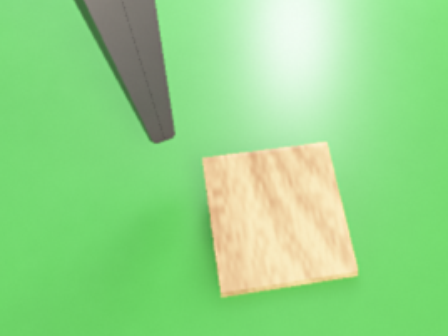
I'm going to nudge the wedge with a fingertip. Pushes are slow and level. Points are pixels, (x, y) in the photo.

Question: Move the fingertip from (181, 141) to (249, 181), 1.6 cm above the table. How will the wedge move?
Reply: It slides, and turns counterclockwise by about 15° (seen from above).
